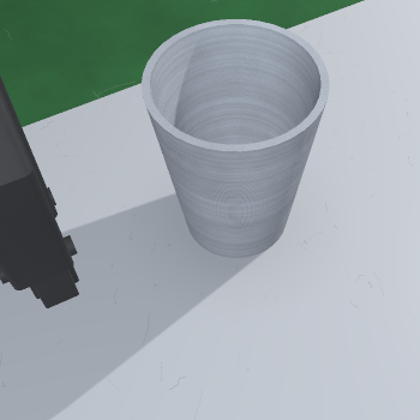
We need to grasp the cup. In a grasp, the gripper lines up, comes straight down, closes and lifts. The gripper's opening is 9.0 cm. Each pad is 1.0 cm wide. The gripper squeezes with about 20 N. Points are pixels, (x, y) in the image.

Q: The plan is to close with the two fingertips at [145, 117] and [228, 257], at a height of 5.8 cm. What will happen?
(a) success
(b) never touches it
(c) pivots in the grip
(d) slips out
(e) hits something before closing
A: d
